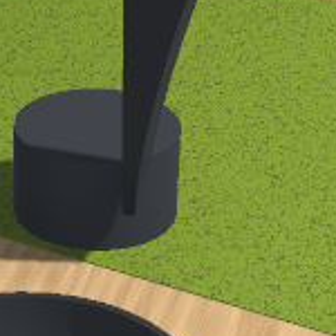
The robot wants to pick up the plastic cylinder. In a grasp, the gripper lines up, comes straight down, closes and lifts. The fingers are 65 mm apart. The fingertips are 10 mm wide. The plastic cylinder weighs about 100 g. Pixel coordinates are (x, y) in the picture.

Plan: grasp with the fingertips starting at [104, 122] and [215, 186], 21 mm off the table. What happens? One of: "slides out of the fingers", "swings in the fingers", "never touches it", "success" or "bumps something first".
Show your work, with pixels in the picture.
Way in: a finger hits the plastic cylinder at [101, 89].
Answer: bumps something first
